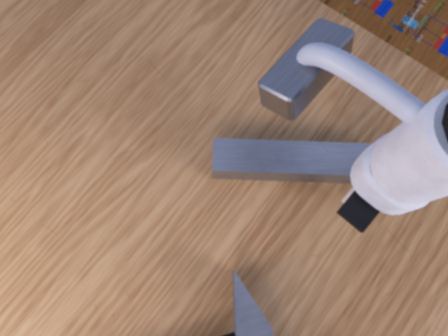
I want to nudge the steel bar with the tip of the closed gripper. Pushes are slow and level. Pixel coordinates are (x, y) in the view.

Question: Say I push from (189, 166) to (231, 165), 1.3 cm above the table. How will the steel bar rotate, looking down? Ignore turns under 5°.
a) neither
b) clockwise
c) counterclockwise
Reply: a
